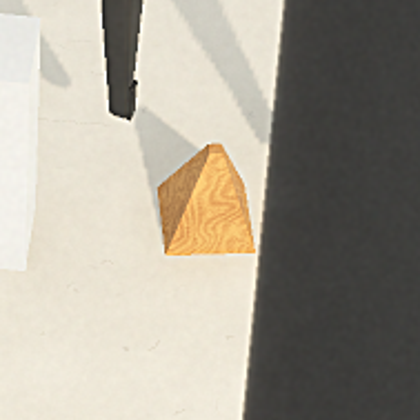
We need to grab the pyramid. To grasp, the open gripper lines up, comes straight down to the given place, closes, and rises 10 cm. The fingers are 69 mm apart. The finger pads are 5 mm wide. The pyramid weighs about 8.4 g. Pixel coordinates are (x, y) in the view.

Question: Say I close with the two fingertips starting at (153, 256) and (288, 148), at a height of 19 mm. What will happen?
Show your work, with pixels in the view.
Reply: Way in: clear.
The fingers overlap it by 14 mm from their tips.
They meet a corner or a slope.
That's too steep for friction to hold.
Answer: It slips out as the fingers close.
